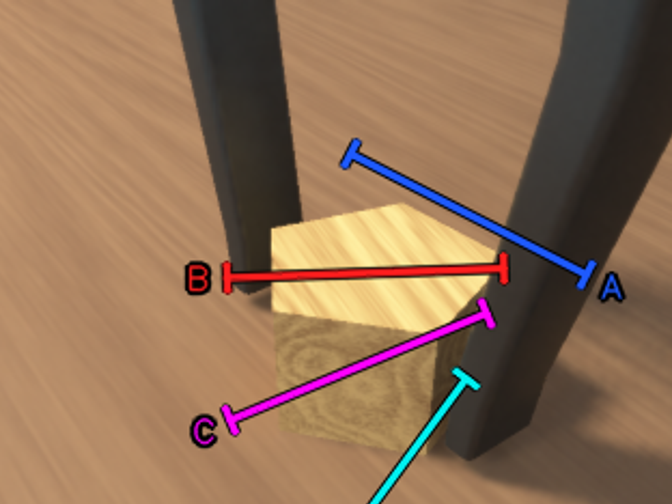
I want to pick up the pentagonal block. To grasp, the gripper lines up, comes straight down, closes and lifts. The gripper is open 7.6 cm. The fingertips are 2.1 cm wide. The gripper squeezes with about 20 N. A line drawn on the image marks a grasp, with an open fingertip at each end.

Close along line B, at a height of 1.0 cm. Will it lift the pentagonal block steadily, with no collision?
No
